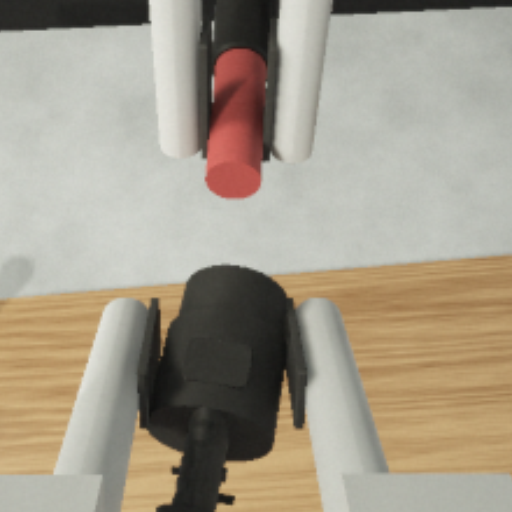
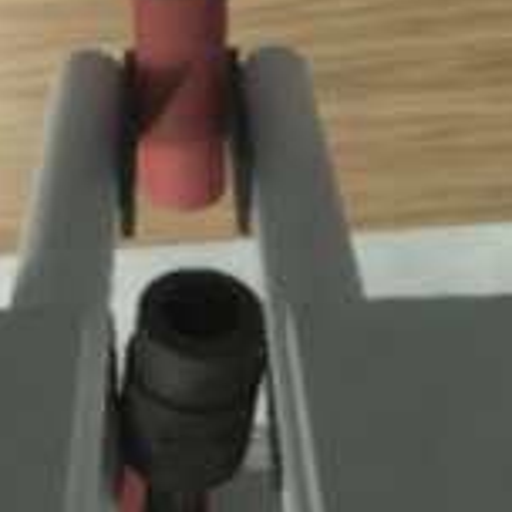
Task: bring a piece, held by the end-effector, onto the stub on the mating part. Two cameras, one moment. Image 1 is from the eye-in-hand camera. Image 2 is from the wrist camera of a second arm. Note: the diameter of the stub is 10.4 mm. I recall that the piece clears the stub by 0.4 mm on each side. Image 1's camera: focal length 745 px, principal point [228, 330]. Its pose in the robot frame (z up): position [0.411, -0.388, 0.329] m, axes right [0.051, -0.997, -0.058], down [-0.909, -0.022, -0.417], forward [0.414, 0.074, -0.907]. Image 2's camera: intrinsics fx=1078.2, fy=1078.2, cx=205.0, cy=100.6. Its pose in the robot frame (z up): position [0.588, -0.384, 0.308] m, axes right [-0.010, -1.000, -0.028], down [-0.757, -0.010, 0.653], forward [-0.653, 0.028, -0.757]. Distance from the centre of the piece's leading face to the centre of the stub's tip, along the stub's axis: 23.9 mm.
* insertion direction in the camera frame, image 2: [-0.01, -0.82, -0.58]
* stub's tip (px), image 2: [184, 184]
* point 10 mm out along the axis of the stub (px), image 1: [230, 224]
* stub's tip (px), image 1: [233, 181]
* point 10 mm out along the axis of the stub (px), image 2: [186, 244]
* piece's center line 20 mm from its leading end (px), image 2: [187, 408]
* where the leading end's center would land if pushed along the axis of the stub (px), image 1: [243, 188]
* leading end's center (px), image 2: [201, 310]
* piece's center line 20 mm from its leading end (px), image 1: [216, 399]
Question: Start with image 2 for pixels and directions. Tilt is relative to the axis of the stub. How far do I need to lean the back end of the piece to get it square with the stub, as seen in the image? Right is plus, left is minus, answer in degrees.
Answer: 7°
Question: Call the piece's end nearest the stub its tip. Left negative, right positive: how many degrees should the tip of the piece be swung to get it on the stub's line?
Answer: -7°
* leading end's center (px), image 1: [236, 295]
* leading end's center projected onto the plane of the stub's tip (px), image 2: [199, 174]
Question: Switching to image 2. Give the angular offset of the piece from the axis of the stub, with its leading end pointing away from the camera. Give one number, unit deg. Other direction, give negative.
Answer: 2
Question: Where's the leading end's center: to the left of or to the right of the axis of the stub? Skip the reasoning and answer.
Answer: right
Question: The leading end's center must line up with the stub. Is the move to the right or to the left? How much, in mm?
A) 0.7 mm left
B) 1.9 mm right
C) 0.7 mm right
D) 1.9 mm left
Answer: D
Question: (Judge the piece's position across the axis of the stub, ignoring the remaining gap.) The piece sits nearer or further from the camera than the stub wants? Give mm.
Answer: Further, 1.8 mm.
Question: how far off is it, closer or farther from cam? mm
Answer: farther, 1.8 mm
